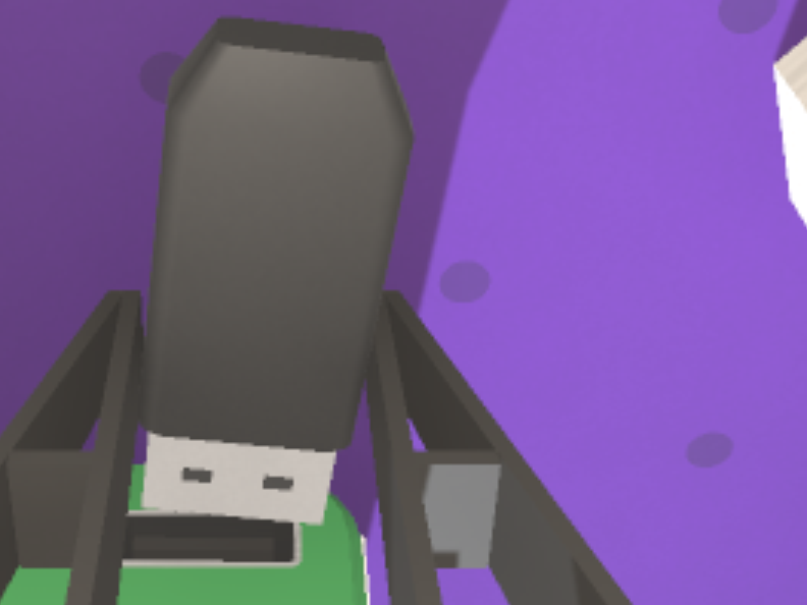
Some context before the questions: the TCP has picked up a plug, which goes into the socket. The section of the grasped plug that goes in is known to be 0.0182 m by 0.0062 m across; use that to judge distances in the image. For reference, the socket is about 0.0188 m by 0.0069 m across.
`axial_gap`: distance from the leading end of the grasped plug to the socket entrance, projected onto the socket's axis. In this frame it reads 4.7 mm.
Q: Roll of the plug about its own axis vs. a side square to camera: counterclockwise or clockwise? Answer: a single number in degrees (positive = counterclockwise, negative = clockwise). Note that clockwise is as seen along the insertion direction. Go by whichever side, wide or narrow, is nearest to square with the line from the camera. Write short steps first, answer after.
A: Across its tip, its midline runs from (143, 489) to (320, 506)
Square to the camera, that would run from (143, 485) to (320, 511)
So it's rolled about 5° counterclockwise
So: 5

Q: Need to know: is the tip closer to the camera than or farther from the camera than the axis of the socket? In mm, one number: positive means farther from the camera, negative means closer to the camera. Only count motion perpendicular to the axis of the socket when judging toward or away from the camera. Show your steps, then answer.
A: Tip at (232, 498), socket at (203, 537)
Gap along the axis ≈ 4.7 mm
Pushed straight in, it lands at (232, 531)
Its miss has a component of 5.6 px farther from the camera
Scale that way ≈ 6.78 px/mm
Offset = 5.6 / 6.78 = 0.8 mm
So: 0.8

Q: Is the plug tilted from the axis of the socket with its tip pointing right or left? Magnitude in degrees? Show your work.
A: Tip at (232, 498)
30 mm back along its center line: (270, 240)
If it were straight, that would be at (227, 247)
The difference has a component of 43.5 px right
At about 11.23 px/mm, that's 43.5 / 11.23 = 3.9 mm
Its back end leans asin(3.9 / 30) = 7° that way, so its tip points left
So: 7° left

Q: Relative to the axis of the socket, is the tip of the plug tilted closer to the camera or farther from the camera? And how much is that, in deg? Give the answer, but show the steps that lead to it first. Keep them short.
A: If it were straight, the plug would be seen about 47° from end-on
It's seen about 51° from end-on
Its back end leans 51 - 47 = 4° farther from the camera, so its tip points closer to the camera
So: 4° closer

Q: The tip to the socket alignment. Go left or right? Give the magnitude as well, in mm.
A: 3.1 mm left

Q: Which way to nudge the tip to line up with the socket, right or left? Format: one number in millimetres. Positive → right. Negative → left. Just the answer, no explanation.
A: -3.1

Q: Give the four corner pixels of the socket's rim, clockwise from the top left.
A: (115, 514), (293, 515), (294, 561), (109, 561)

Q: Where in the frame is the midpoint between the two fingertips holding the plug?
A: (253, 326)

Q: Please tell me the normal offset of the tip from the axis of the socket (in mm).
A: 3.2
